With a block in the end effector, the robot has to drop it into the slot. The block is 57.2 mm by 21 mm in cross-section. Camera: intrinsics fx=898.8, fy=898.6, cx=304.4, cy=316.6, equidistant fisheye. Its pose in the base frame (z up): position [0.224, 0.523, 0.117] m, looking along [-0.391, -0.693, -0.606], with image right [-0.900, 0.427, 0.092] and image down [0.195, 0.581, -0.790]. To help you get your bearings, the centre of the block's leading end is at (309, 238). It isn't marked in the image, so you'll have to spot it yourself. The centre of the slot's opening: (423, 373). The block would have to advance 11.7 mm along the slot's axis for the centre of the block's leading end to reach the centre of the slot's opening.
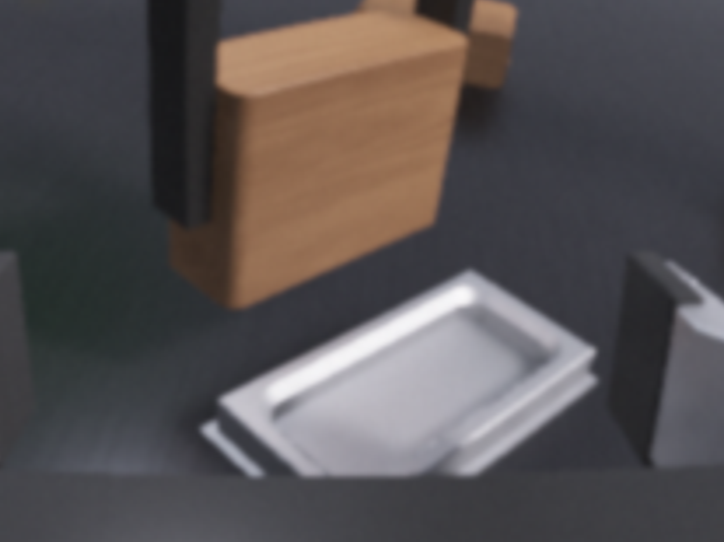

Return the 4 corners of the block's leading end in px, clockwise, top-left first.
(161, 259), (370, 180), (439, 221), (229, 314)

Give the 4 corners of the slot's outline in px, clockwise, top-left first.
(258, 403), (473, 288), (562, 346), (354, 485)

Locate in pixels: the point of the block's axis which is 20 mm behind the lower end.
(319, 150)

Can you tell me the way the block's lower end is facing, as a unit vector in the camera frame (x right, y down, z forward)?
[-0.09, 0.79, 0.61]

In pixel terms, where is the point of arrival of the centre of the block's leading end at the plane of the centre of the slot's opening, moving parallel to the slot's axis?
(303, 285)

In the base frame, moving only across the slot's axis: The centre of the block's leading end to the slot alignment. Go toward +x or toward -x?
-x

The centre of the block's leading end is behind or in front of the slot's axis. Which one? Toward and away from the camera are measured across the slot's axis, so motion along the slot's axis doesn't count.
behind

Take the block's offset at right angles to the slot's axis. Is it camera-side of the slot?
No.

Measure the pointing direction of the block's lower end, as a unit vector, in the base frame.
[0.00, 0.00, -1.00]

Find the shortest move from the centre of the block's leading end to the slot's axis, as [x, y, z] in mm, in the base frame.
[-9.6, 32.6, 0.0]

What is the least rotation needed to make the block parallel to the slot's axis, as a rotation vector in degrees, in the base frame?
[0, 0, 0]
